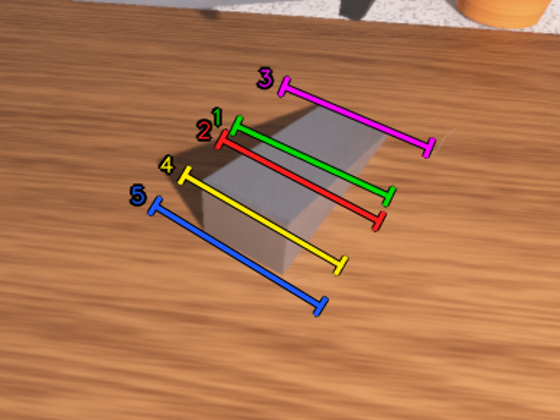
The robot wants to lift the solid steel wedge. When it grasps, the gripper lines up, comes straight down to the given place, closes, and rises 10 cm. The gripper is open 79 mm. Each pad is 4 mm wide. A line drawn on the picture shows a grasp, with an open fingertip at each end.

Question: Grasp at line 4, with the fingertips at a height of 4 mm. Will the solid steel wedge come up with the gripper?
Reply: Yes.
